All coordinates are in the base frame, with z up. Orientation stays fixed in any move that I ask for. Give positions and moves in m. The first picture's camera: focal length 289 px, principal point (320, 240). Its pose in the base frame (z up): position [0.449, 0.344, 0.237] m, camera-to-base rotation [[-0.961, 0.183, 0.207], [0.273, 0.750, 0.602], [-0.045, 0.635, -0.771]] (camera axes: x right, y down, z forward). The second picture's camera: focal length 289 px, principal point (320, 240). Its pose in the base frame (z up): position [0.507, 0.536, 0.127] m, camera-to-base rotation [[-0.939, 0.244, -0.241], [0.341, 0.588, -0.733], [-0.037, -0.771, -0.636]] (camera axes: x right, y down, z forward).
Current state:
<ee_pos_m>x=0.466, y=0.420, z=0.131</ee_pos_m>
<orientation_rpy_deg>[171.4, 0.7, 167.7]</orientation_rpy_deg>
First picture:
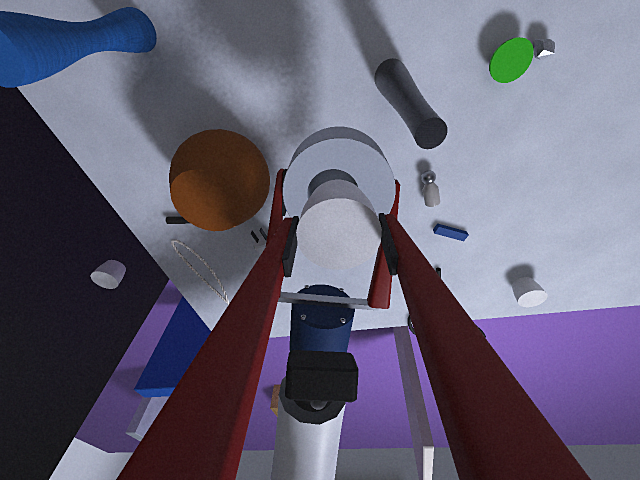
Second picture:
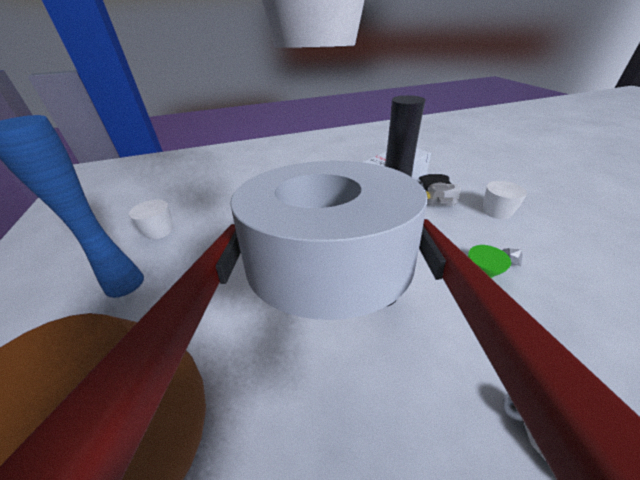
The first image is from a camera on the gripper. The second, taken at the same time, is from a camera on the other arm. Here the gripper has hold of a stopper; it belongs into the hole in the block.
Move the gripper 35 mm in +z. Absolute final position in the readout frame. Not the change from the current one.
x=0.466, y=0.420, z=0.166
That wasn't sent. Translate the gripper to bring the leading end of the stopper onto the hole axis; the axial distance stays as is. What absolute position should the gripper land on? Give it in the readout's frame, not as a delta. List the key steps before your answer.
Now at x=0.466, y=0.420, z=0.131
Move by x=0.005, y=0.013, z=0.002
x: 0.466 + 0.005 = 0.471
y: 0.420 + 0.013 = 0.433
z: 0.131 + 0.002 = 0.133
Final answer: x=0.471, y=0.433, z=0.133
